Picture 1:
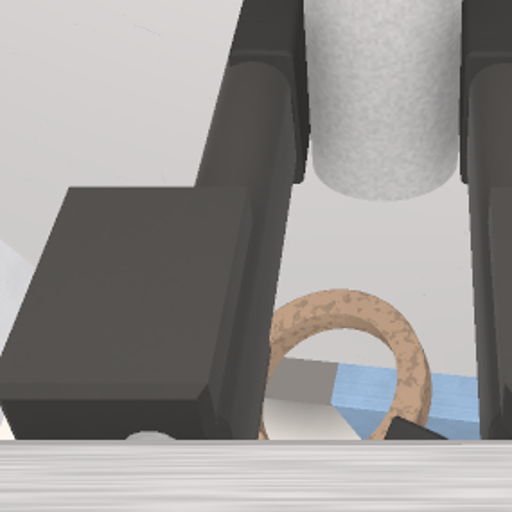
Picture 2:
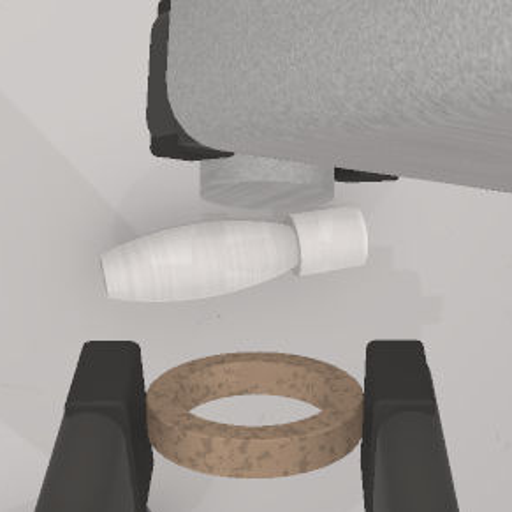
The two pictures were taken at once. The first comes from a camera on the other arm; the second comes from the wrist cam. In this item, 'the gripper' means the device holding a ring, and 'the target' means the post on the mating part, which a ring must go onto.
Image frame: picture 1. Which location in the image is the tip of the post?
(385, 158)

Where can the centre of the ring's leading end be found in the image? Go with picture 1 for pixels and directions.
(323, 382)

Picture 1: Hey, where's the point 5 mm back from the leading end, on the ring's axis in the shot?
(331, 394)

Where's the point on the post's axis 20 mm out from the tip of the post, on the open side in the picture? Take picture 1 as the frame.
(386, 258)

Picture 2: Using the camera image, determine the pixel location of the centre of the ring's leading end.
(255, 391)

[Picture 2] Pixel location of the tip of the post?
(267, 196)

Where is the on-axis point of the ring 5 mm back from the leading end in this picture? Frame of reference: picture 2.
(255, 420)

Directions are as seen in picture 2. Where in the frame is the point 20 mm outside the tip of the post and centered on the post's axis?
(266, 313)

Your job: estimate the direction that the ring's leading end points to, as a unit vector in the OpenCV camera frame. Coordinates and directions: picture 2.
[0.01, -0.90, -0.44]

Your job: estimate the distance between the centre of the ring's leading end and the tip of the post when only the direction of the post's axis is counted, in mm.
33.5 mm

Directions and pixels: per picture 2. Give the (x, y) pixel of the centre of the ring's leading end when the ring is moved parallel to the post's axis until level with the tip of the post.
(255, 171)

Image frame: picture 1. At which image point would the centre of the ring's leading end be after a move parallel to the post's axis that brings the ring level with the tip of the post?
(313, 214)

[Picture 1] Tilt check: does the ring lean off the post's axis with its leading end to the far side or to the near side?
Near side

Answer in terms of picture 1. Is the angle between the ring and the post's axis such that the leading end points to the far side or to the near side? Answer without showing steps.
Near side

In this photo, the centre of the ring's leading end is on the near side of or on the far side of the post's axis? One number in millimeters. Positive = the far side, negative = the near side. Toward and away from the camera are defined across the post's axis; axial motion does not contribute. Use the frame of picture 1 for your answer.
-13.9

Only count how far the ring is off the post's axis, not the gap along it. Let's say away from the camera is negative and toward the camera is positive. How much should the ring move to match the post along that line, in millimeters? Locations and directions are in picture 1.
-13.9 mm

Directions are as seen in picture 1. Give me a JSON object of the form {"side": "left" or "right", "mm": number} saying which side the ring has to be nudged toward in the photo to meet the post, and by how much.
{"side": "right", "mm": 11.1}

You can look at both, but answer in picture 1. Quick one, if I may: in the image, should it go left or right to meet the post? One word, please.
right

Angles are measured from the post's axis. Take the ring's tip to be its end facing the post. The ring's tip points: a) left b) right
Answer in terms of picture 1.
a

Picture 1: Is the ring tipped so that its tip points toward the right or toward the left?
Its tip points toward the left.
